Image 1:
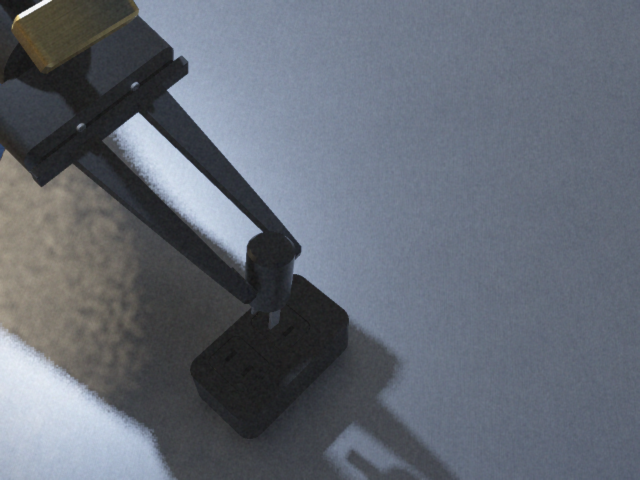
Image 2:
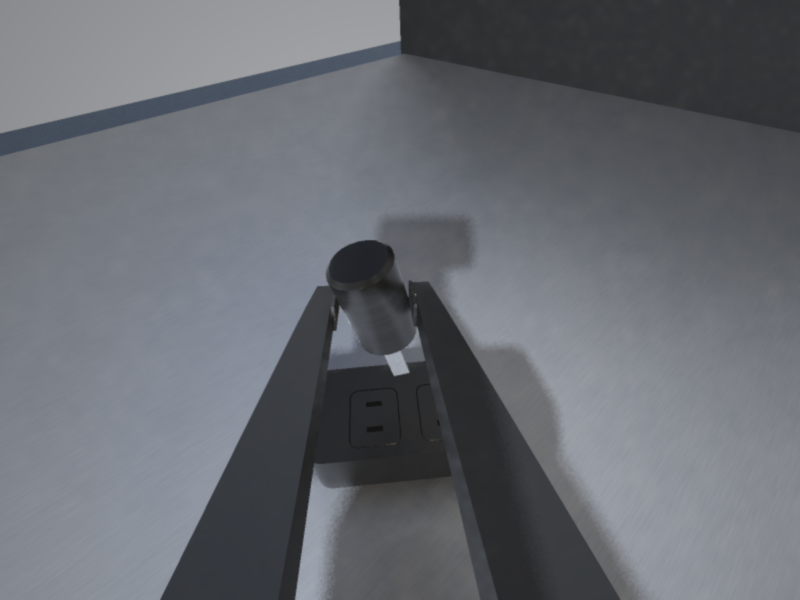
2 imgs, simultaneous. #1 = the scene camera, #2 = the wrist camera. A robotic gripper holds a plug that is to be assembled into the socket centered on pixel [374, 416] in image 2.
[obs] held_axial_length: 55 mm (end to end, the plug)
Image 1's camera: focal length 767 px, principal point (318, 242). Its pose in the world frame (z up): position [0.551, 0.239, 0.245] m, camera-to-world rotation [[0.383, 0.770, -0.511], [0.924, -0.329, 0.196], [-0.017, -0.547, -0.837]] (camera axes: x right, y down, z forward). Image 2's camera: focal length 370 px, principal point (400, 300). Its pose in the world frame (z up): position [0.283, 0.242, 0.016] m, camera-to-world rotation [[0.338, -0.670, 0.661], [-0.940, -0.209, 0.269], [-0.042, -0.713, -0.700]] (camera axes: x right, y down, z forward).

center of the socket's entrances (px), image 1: (280, 324)
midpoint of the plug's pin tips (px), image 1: (264, 318)
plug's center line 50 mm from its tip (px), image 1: (270, 255)
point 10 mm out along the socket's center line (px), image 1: (279, 316)
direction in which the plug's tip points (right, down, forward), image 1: [-0.10, 0.67, 0.74]
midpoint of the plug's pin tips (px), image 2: (400, 360)
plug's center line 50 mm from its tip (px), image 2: (363, 273)
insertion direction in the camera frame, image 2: [0.04, 0.71, 0.70]
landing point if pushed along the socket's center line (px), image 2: (403, 402)
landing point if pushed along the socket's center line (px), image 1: (269, 346)

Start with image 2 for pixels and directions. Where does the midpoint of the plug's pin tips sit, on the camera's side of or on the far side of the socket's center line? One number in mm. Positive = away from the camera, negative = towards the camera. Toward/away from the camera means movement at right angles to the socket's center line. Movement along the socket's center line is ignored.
5

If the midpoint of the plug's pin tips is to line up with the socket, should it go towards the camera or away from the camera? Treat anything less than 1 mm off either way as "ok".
towards

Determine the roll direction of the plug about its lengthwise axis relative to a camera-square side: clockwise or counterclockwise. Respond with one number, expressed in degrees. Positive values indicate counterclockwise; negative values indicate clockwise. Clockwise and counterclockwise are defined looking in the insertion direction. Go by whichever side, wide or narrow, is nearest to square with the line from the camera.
-14

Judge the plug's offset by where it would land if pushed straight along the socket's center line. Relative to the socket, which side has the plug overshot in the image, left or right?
Right

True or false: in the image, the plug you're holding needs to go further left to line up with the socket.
True

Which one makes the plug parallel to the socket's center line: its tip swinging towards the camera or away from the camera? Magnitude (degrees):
0°

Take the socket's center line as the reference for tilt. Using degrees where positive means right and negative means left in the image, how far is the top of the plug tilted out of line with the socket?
-11°

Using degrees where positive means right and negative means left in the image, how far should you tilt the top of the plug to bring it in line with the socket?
11°

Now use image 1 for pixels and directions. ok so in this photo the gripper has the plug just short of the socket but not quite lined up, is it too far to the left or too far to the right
too far to the left

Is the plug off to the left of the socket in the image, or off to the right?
It's off to the left.
